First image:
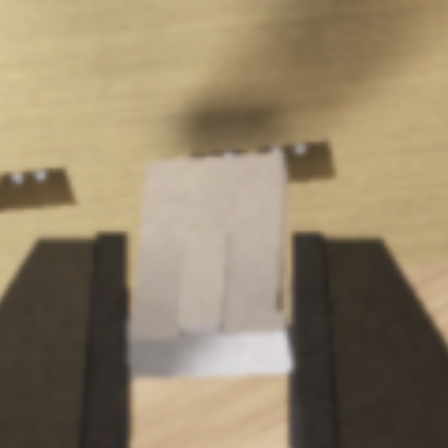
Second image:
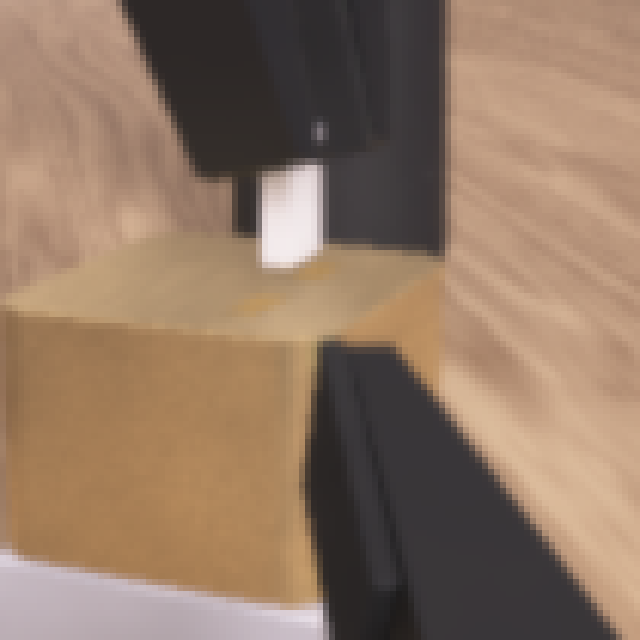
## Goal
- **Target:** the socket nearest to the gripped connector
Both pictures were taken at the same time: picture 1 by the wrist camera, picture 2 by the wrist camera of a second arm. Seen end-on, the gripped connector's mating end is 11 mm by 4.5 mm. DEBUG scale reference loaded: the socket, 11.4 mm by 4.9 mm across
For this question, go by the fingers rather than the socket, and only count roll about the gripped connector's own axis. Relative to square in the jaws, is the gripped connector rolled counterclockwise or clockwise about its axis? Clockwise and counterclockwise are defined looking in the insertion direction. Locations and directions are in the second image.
counterclockwise
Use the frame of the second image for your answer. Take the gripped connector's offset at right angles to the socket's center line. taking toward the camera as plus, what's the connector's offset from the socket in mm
+2 mm
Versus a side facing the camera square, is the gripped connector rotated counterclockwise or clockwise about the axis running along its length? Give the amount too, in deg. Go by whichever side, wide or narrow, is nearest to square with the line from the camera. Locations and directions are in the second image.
Unclear from this view: probably between 33° clockwise and 5° counterclockwise. I'd look again from closer, or from another side.
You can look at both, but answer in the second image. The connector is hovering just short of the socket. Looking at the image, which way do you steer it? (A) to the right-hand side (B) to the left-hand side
A
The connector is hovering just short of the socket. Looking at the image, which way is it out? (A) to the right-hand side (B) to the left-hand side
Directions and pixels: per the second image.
B
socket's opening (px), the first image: [264, 166]
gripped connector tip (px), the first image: [218, 173]
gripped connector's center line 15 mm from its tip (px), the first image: [209, 320]
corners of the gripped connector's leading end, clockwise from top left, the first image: [147, 159], [282, 150], [289, 187], [156, 195]
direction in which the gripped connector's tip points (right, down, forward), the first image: [0.05, -0.80, 0.60]
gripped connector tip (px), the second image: [292, 258]
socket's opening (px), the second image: [317, 271]
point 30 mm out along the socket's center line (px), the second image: [317, 66]
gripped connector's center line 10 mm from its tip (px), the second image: [290, 190]
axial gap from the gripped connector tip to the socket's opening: 2 mm
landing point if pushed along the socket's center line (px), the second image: [292, 274]
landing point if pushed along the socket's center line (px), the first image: [219, 150]
